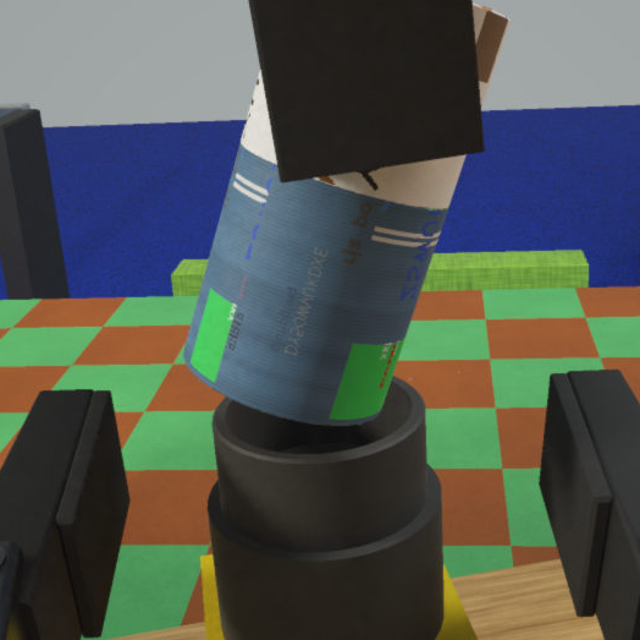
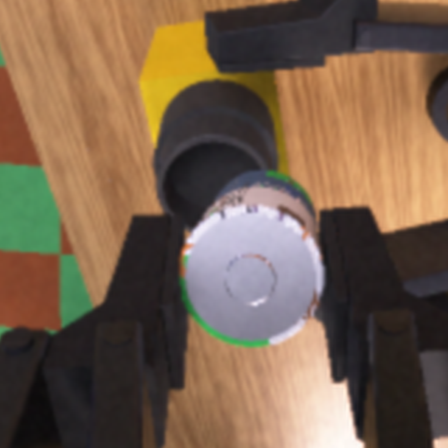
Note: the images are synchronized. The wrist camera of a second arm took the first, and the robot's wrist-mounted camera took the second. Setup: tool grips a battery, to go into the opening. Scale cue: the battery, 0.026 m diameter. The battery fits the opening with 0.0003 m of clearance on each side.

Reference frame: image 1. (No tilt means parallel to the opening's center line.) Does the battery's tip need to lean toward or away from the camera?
It needs to lean away from the camera.
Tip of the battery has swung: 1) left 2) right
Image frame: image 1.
1
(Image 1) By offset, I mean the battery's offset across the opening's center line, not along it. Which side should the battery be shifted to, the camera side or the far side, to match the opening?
The far side, 12.0 mm.
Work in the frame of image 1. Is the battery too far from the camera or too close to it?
Too close to the camera, by 12.0 mm.
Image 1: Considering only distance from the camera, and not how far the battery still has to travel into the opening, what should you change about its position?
Move it farther from the camera
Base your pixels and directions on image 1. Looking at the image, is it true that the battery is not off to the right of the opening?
Yes
